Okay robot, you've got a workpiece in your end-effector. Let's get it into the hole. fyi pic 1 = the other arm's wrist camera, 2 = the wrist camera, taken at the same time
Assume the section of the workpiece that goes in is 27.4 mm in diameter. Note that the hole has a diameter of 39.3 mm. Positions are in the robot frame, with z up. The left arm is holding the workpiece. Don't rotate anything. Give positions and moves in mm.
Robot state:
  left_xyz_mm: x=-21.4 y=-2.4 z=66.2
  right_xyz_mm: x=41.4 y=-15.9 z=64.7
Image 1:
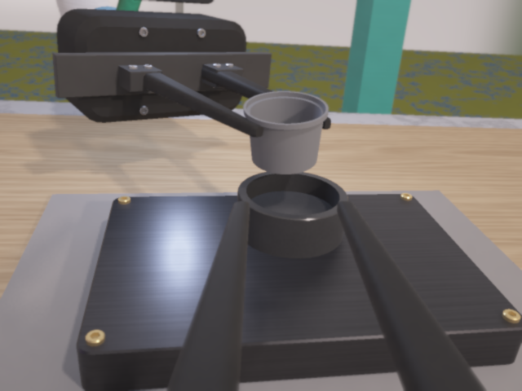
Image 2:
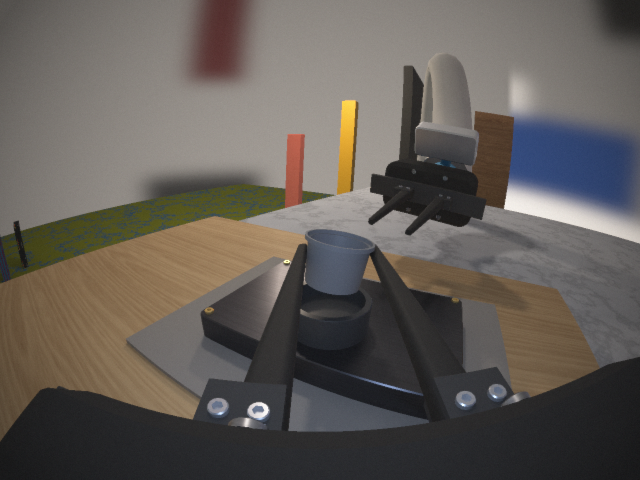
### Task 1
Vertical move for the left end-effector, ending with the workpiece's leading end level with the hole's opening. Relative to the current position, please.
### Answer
x=0.0 y=0.0 z=-12.8
